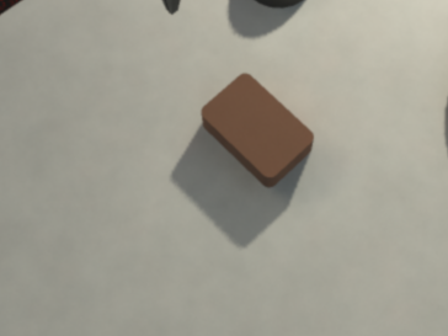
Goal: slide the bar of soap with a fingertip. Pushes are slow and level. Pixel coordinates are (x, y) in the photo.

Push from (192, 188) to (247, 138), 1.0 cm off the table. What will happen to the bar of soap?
It slides along with almost no turn.
